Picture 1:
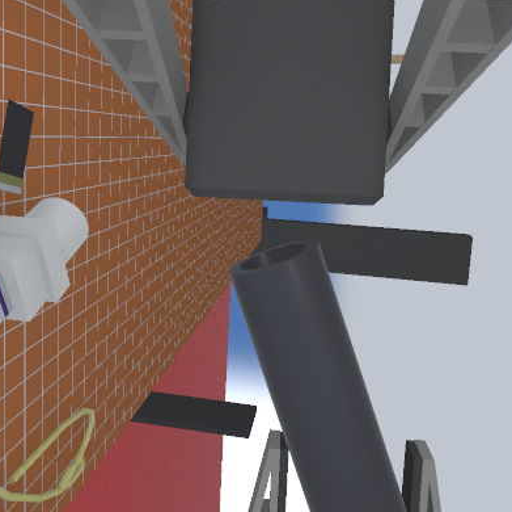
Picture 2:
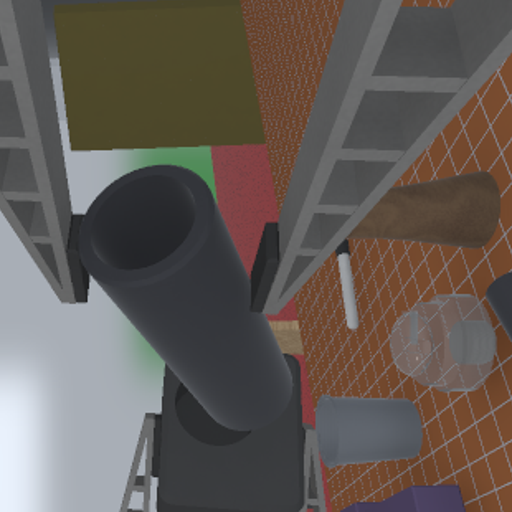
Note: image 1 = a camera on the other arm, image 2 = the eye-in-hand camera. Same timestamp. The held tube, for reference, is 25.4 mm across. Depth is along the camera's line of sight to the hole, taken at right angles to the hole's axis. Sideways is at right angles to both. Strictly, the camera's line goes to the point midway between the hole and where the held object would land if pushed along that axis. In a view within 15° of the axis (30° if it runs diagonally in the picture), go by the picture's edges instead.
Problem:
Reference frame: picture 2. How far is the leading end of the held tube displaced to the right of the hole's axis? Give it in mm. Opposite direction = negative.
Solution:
6
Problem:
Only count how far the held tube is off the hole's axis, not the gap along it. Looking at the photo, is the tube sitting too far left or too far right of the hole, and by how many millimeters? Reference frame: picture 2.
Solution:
Too far right, 6 mm
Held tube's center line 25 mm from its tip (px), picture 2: x=223, y=350
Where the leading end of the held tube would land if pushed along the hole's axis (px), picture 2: x=237, y=403
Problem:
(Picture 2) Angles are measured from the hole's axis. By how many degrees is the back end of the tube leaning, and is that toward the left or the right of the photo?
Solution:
21°, toward the left.
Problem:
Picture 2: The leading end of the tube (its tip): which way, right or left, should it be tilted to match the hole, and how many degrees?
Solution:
Left, 21°
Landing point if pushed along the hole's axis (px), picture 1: x=276, y=195
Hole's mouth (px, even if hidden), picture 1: x=299, y=196
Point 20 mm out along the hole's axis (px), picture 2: x=225, y=382
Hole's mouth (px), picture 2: x=217, y=404
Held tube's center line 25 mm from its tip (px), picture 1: x=302, y=343
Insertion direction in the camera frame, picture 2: [0.05, 0.39, 0.92]
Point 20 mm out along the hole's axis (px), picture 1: x=295, y=271
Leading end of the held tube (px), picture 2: x=245, y=387
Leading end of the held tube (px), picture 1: x=273, y=256
